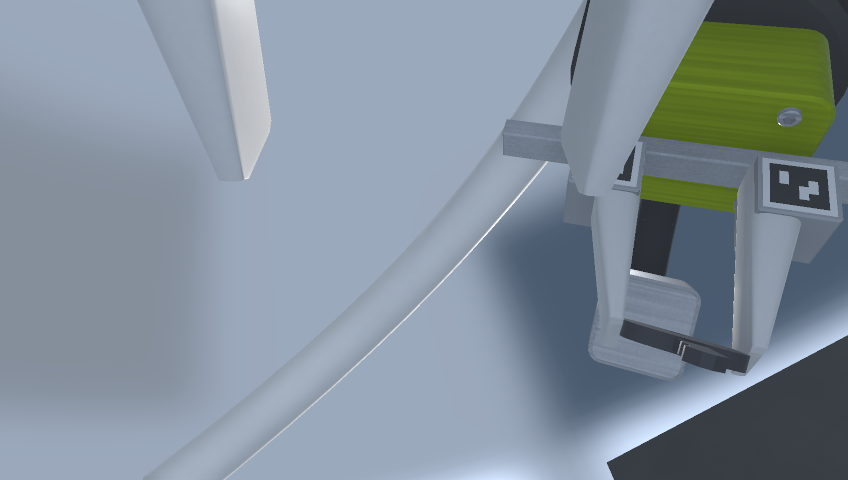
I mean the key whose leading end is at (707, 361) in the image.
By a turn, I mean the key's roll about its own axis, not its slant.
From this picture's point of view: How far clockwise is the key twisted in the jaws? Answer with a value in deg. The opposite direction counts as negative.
4
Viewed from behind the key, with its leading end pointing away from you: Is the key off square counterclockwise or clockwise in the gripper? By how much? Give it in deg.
Counterclockwise, 4°
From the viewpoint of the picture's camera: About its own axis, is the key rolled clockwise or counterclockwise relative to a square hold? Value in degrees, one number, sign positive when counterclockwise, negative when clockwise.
-4
